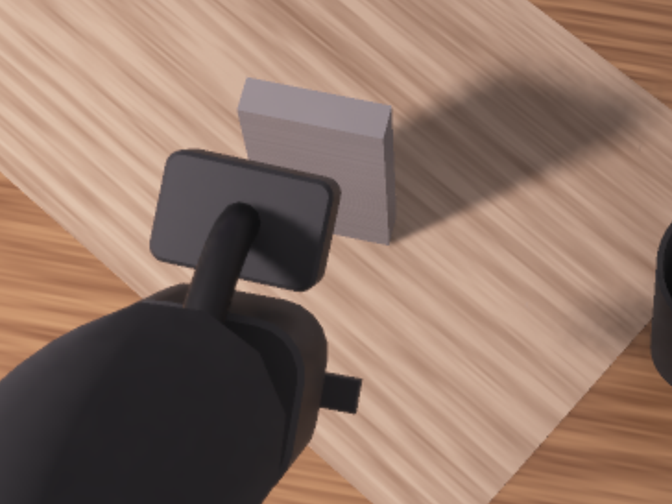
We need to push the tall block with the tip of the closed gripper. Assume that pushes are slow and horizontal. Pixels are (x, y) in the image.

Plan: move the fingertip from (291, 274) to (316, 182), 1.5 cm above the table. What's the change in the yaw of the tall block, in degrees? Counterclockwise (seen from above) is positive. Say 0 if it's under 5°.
-38
